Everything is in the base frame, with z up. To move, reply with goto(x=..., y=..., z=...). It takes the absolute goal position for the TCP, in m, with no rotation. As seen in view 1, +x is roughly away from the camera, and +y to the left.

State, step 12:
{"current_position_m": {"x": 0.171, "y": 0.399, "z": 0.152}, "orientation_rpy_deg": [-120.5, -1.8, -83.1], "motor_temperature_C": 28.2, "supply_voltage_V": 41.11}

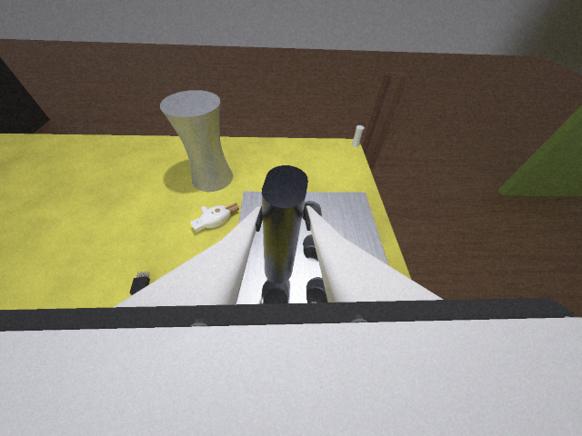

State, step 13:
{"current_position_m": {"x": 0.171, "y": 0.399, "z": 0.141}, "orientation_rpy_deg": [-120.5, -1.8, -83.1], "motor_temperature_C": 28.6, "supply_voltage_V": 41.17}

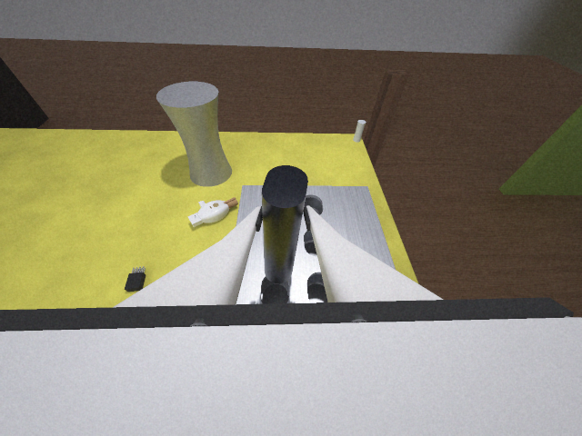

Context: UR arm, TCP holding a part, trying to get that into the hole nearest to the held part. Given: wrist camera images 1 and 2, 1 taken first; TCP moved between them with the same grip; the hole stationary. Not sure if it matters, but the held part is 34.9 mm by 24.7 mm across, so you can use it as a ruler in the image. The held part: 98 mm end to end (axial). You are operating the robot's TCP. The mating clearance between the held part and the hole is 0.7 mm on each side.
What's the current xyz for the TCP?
{"x": 0.171, "y": 0.399, "z": 0.141}
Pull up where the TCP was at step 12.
{"x": 0.171, "y": 0.399, "z": 0.152}
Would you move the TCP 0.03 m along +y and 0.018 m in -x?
goto(x=0.153, y=0.429, z=0.141)
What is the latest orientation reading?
[-120.5, -1.8, -83.1]
